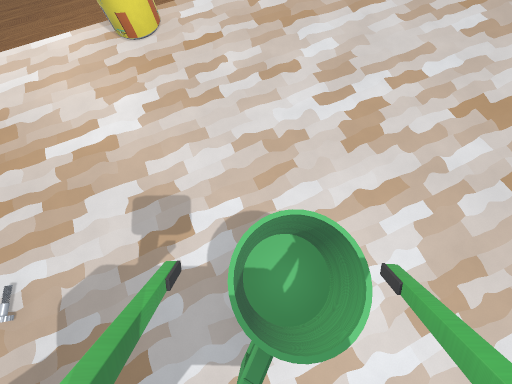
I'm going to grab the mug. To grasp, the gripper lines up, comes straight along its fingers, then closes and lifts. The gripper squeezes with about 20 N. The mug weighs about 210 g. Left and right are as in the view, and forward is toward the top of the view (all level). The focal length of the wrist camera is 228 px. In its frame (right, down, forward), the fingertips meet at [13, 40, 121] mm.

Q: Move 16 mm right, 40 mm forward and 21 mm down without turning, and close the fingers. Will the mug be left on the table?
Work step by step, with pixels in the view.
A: Open fingertips: [221, 205] and [378, 207]
Their height above the table: 73 mm
Way in: clear.
The fingers overlap it by 9 mm from their tips.
They only catch its edge, so the first finger pushes it aside.
Answer: Yes
